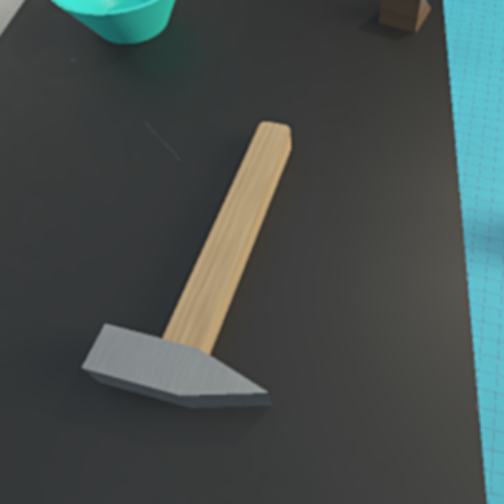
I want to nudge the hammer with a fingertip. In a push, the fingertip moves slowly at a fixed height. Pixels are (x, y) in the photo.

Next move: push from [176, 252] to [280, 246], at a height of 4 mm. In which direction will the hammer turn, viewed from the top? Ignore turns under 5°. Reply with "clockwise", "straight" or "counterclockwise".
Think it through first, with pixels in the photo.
In the photo, it goes mostly right.
The center of mass is at [176, 353]. Projected to the push's height, it's at [179, 358].
The push's line passes above the center of mass.
Pushing right, above the center of mass, turns it clockwise.
Answer: clockwise
